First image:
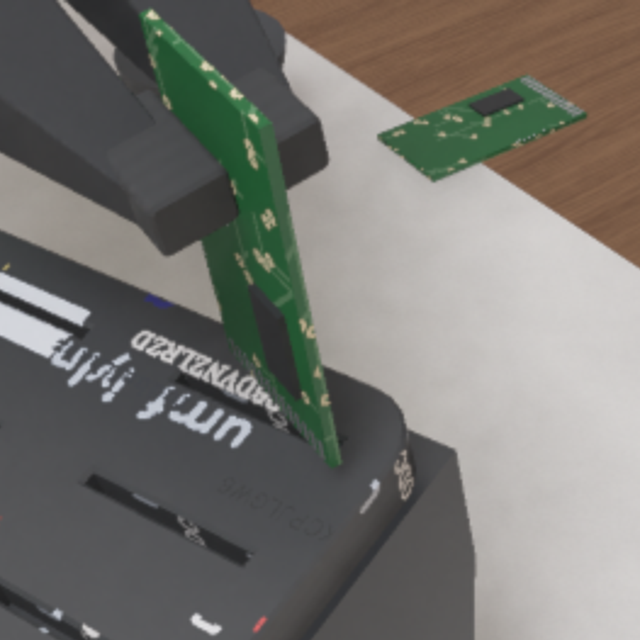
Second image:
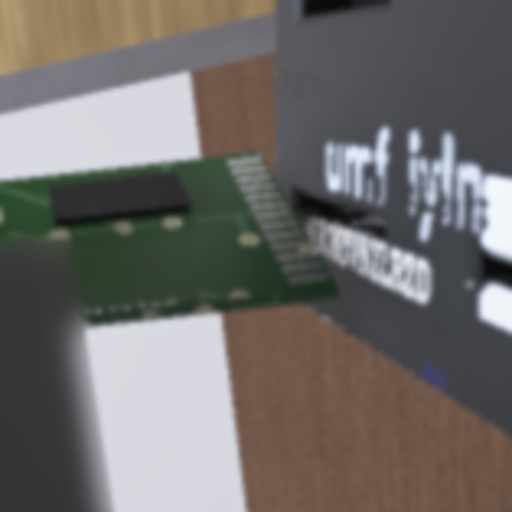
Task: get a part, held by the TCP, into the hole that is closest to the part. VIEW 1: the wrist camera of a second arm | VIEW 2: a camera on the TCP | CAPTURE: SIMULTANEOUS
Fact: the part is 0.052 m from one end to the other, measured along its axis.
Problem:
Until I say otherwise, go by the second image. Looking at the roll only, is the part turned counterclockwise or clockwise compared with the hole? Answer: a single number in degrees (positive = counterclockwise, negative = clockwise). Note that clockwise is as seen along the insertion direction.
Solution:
-22.9
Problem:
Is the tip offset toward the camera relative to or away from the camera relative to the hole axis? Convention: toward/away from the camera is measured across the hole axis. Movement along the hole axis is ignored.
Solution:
away
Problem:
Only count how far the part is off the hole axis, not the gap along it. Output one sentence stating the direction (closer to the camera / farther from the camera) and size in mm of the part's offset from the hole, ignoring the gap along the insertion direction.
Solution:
The part is 5.2 mm farther from the camera.
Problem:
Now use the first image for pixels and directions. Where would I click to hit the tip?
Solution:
(284, 405)
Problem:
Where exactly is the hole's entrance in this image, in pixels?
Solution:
(255, 407)
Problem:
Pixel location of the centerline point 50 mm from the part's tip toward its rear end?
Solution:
(206, 84)
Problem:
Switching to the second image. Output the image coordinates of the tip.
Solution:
(295, 219)
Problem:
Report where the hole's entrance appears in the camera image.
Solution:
(333, 216)
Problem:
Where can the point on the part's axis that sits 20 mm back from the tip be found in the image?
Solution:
(97, 241)
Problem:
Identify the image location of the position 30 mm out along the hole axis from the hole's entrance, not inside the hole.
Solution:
(22, 226)
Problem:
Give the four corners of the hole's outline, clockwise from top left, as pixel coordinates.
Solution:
(293, 192), (384, 221), (383, 246), (293, 211)
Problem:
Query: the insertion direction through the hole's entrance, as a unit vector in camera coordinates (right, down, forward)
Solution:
[1.00, -0.03, -0.01]
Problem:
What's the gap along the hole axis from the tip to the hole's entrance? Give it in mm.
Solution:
2.3 mm
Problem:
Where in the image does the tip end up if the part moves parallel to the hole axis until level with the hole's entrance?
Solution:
(317, 218)
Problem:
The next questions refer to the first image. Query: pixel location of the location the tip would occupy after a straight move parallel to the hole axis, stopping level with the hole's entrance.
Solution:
(287, 416)
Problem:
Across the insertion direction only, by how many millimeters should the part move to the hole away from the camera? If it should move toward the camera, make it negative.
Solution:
+3.5 mm
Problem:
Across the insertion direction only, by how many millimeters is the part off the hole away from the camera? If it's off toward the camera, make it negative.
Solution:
-3.5 mm
